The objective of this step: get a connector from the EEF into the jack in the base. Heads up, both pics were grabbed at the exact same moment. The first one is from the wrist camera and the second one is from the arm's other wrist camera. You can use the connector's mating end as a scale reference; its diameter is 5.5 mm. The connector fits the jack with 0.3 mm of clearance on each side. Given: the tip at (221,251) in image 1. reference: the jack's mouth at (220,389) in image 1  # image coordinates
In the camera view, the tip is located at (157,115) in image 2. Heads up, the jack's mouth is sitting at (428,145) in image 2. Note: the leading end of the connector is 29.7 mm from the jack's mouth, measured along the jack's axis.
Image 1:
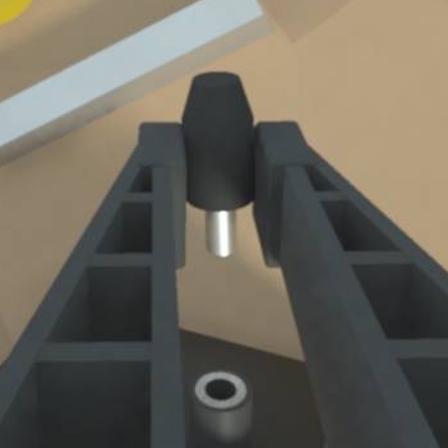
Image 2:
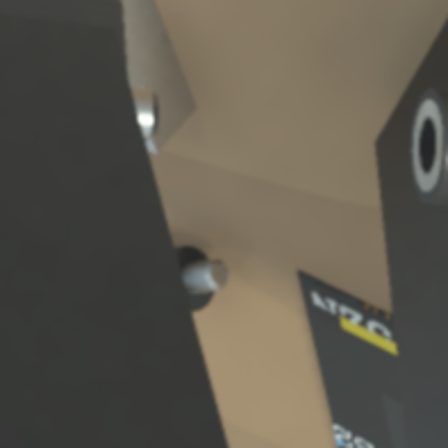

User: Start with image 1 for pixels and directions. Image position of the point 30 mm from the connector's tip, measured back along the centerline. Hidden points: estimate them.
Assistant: (216,91)

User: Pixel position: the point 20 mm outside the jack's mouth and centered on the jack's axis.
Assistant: (221,297)

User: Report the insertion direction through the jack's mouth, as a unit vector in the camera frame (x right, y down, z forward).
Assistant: [0.02, 0.96, 0.28]

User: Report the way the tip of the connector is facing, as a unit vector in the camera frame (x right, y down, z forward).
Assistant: [0.05, 0.96, 0.28]

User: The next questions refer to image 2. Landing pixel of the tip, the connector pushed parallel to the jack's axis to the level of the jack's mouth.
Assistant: (429,149)

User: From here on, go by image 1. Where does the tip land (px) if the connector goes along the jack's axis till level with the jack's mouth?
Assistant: (221,392)
